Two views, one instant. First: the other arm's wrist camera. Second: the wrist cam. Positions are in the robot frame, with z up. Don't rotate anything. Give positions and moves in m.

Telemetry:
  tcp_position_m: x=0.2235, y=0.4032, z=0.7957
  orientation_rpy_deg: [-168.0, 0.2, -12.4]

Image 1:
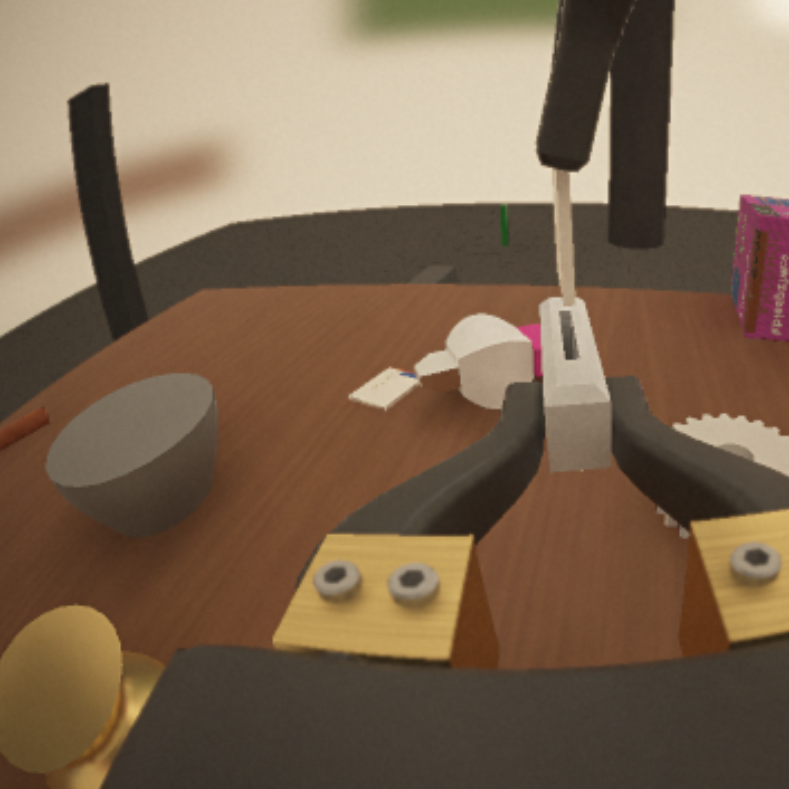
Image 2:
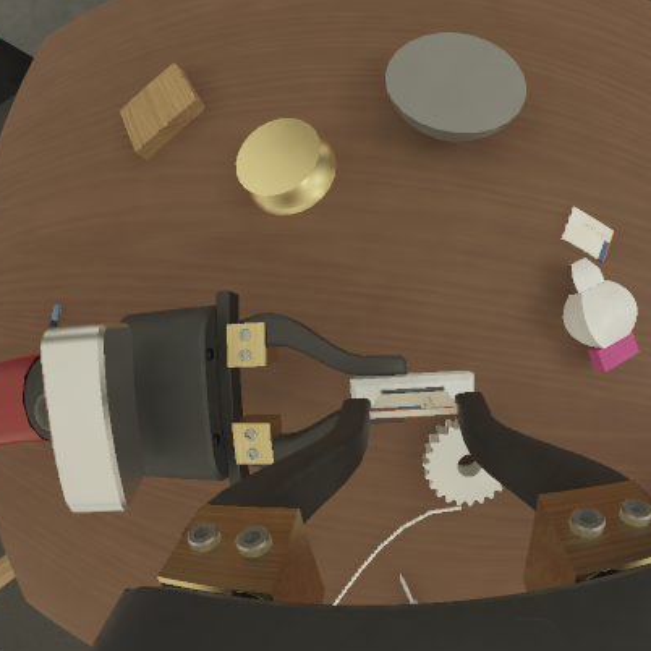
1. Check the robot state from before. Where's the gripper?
x=0.2235, y=0.4032, z=0.7957
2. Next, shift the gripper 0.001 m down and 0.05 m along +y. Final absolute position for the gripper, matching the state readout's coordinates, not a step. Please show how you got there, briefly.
Now at x=0.2235, y=0.4032, z=0.7957
Move by x=0.0000, y=0.0500, z=-0.0010
x: 0.2235 + 0.0000 = 0.2235
y: 0.4032 + 0.0500 = 0.4532
z: 0.7957 - 0.0010 = 0.7947
Answer: x=0.2235, y=0.4532, z=0.7947
